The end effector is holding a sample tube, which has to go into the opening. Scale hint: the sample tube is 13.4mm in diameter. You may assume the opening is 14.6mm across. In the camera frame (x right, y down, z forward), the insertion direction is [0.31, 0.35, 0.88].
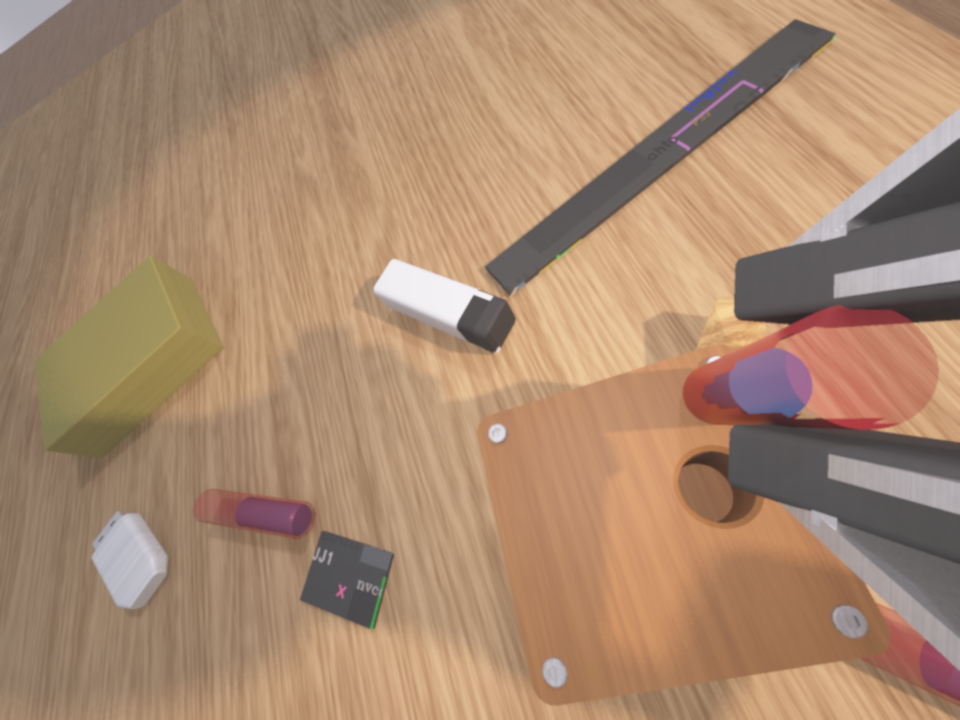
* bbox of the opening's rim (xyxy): [678, 450, 757, 522]
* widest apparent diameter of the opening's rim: 83 px
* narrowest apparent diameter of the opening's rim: 68 px
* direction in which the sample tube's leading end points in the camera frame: [0.24, 0.14, 0.96]
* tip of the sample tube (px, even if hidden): (714, 394)
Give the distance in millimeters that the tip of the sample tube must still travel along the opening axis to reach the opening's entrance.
Unclear from nearly end-on: about 0 to 8 mm. A look from the side would help.
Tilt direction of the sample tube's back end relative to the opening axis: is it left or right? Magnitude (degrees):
right, 3.9°
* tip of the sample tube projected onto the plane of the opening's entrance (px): (713, 396)
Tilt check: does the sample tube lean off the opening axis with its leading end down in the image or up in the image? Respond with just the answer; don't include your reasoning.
up
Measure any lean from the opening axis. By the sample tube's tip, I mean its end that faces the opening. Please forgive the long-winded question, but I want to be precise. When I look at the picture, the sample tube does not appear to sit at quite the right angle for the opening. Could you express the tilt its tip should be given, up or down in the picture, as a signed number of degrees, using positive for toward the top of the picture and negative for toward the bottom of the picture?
-13.2°
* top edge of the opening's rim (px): (709, 450)
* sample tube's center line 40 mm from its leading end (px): (809, 375)
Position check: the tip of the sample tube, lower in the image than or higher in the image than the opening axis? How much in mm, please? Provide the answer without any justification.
higher, 19.2 mm
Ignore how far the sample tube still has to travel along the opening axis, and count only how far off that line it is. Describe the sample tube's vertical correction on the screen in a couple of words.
Move it down
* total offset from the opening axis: 19.4 mm
